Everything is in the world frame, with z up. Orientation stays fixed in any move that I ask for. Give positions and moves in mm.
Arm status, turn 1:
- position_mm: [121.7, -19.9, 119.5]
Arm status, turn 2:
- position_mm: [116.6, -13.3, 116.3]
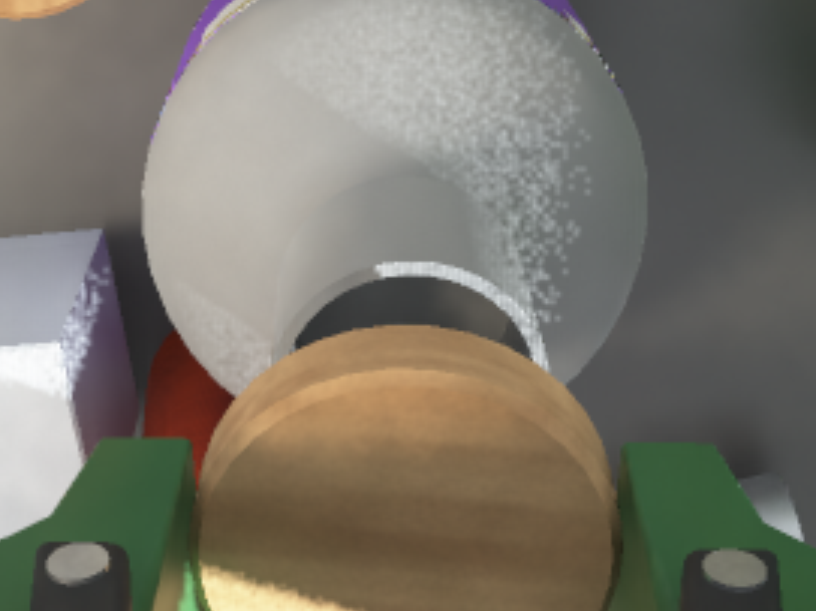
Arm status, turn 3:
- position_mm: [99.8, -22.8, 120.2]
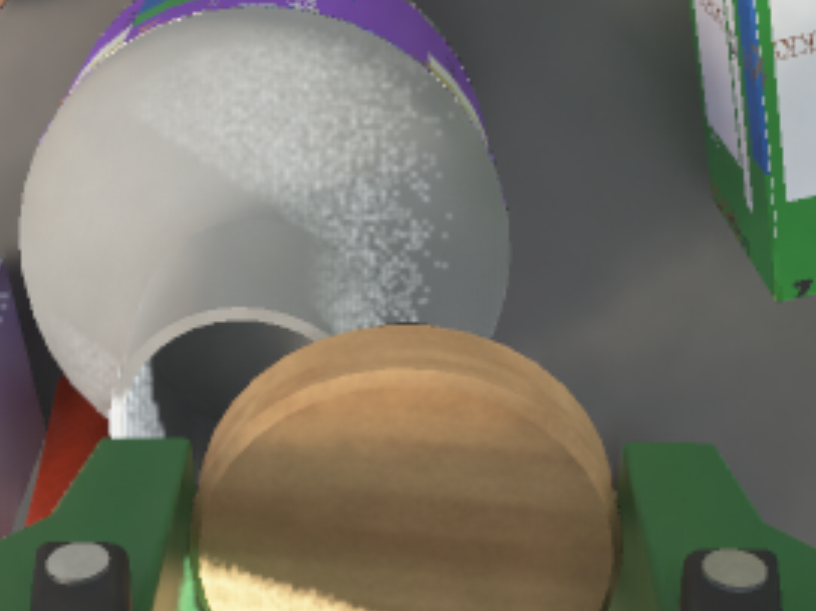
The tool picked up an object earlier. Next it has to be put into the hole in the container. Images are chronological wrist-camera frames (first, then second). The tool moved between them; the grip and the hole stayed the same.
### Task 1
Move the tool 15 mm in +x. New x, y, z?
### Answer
[114.8, -22.8, 120.2]
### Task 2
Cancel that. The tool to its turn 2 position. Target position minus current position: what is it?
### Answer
[16.8, 9.5, -3.9]
